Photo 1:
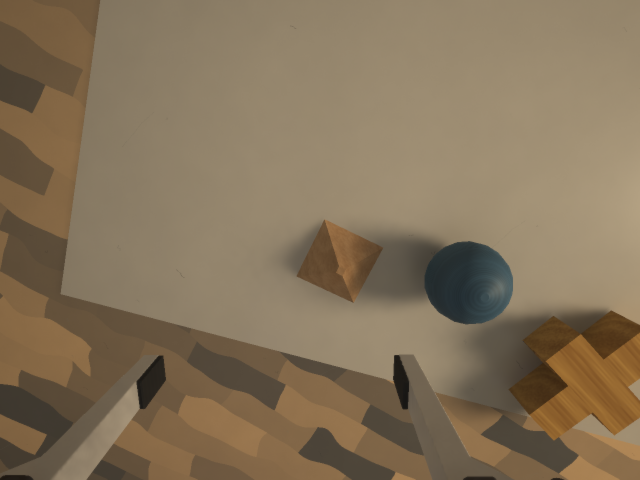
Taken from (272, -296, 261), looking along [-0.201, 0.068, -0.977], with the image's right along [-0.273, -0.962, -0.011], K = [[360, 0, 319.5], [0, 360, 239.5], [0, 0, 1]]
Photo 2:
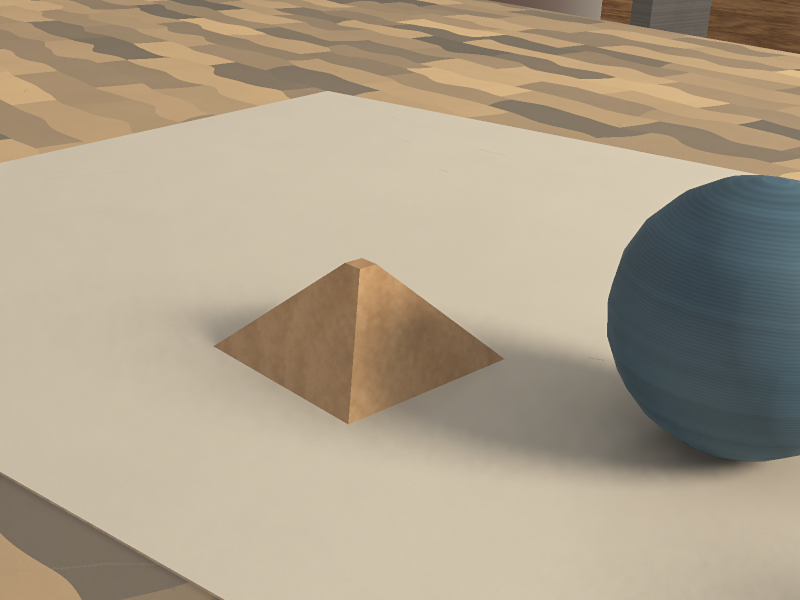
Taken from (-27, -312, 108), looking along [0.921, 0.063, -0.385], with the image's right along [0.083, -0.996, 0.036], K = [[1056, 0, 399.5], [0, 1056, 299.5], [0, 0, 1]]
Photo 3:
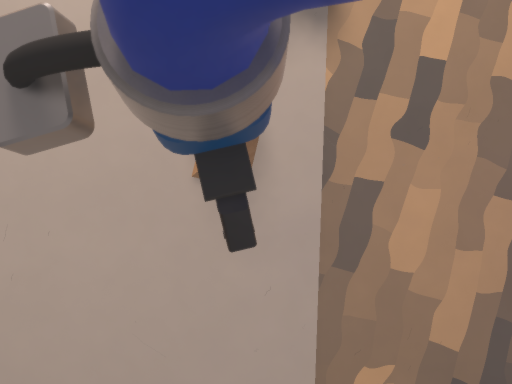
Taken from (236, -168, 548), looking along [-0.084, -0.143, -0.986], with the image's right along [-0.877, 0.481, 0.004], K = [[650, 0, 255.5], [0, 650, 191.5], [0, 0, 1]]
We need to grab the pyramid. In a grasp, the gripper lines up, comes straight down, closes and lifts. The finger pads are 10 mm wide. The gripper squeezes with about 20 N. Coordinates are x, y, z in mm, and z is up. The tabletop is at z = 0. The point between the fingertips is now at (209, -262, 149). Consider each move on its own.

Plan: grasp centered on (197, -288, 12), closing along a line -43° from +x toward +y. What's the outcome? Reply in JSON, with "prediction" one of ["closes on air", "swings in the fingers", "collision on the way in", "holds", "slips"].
{"prediction": "slips"}

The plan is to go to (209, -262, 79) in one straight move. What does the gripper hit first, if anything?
Nothing

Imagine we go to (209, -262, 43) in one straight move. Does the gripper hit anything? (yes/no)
no
